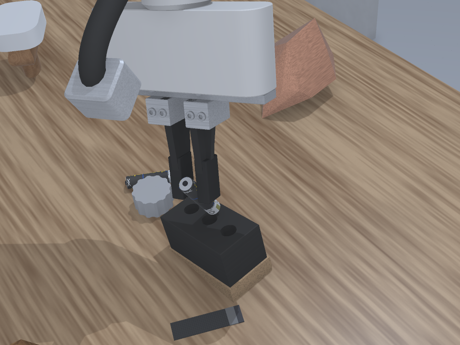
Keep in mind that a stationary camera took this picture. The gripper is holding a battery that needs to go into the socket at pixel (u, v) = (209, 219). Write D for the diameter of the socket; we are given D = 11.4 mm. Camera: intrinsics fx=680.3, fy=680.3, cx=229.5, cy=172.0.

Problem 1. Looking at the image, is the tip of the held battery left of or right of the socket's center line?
Right

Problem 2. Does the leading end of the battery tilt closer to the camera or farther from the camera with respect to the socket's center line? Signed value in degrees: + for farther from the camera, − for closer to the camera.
23

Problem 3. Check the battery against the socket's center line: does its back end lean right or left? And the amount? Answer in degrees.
Left, 17°

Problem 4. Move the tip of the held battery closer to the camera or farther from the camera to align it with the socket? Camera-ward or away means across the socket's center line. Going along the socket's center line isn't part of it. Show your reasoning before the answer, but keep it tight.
Leading end at (213, 207), socket at (209, 219)
Gap along the axis ≈ 4.2 mm
Pushed straight in, it lands at (214, 212)
Its miss has a component of 5.1 px farther from the camera
Scale that way ≈ 0.89 px/mm
Offset = 5.1 / 0.89 = 5.7 mm
Answer: Closer
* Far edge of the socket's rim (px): (208, 214)
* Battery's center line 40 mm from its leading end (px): (188, 186)
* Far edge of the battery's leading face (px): (211, 202)
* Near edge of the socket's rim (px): (210, 224)
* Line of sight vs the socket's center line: 51°
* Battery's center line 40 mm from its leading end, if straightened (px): (200, 162)
